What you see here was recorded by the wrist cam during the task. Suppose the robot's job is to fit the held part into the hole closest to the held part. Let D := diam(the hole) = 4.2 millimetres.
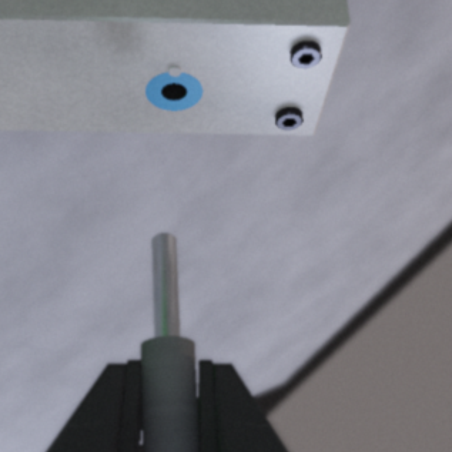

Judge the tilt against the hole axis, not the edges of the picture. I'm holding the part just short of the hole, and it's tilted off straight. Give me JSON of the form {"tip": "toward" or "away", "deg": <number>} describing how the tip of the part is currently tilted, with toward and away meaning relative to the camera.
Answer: {"tip": "toward", "deg": 3}
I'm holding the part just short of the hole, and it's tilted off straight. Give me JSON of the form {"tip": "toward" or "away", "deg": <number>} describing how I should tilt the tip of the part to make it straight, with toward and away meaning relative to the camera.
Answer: {"tip": "away", "deg": 3}
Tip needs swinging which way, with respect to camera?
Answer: Away from the camera.
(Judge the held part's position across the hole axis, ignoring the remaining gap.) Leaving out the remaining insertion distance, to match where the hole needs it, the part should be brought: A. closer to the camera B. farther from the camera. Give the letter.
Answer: A
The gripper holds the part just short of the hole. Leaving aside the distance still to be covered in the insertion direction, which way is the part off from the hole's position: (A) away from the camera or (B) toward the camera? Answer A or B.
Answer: A
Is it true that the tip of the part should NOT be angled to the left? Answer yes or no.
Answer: yes
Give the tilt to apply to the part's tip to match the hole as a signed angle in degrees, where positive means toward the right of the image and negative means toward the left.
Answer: +2°
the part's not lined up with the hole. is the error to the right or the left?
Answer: to the left
